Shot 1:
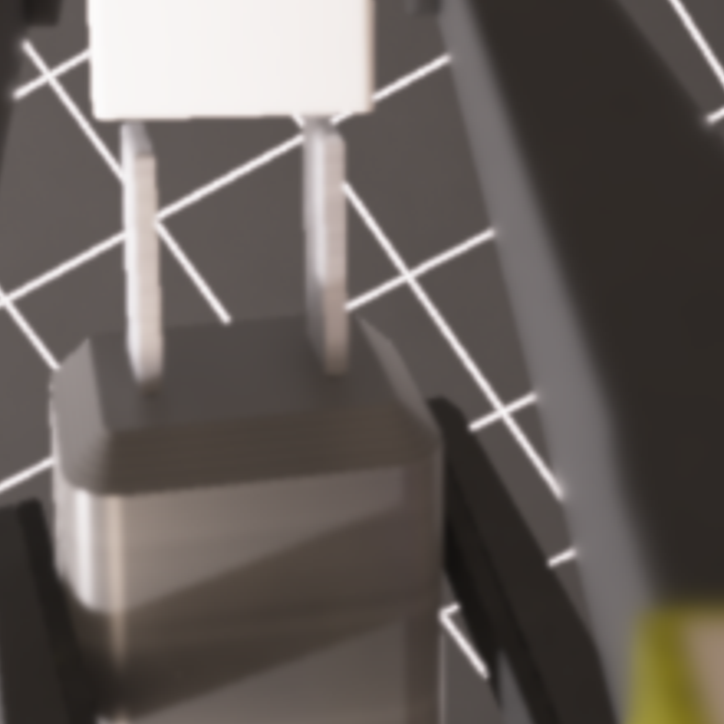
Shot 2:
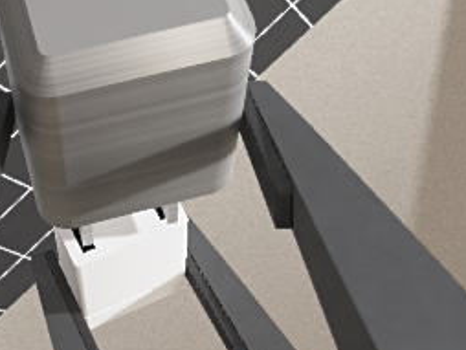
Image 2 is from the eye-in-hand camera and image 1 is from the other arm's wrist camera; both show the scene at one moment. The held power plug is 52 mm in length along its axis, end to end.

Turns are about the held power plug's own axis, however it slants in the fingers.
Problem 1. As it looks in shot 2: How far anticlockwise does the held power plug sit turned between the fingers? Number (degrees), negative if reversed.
13
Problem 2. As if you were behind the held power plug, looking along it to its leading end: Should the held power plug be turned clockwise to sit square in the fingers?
Yes
